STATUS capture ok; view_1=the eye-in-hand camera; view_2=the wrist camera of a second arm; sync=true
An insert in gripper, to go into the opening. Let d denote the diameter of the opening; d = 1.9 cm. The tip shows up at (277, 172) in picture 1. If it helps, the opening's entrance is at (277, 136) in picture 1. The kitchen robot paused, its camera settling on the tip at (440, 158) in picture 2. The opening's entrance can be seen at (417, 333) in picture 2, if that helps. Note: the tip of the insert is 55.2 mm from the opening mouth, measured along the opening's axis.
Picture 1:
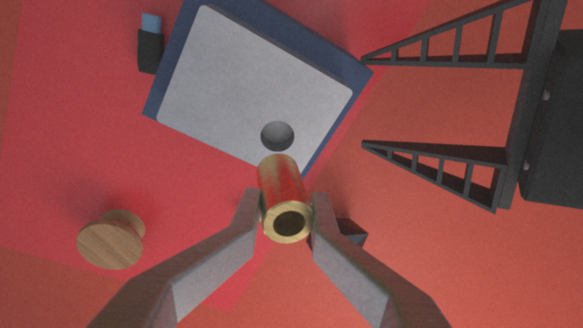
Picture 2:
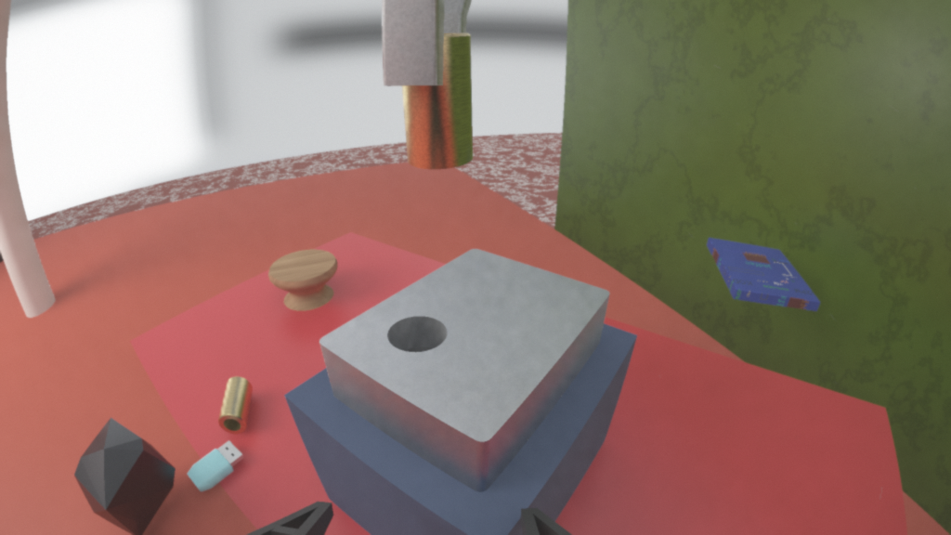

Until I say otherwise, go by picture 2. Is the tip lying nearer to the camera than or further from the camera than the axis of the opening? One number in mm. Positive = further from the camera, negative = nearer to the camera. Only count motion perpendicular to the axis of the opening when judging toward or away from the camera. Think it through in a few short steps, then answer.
Picture 2: tip at (440, 158), opening at (417, 333)
Picture 1: tip at (277, 172), opening at (277, 136)
Let g be the gap along the axis, d the offset away from picture 2's camera, and s the offset to the right in picture 2
s ≈ 8.8 mm
In picture 2 it looks 43.0 mm out along the axis: 0.8 g + 0.6 d - 0.02 s = 43.0
In picture 1 it looks -0.2 mm across the axis (right is positive): -0.97 d - 0.24 s = -0.2
Solving: g = 55.4 mm, d = -2.0 mm
Final answer: -2.0

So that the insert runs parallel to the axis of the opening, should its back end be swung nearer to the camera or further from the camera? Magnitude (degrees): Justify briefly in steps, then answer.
If it were straight, the insert would be seen about 77° from end-on
It's seen about 71° from end-on
Its back end leans 77 - 71 = 6° nearer to the camera, so its tip points further from the camera
Final answer: 6° further
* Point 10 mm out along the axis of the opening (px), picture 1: (277, 144)
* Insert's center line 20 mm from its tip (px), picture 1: (284, 202)
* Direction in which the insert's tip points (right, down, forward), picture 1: [-0.16, -0.47, 0.87]
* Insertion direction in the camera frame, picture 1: [-0.05, -0.46, 0.88]
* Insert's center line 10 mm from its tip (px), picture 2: (438, 120)
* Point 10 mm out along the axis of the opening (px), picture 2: (415, 306)
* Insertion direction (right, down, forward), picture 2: [-0.01, 0.88, 0.47]
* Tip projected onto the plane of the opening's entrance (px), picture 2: (445, 335)
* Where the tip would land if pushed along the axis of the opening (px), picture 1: (276, 121)
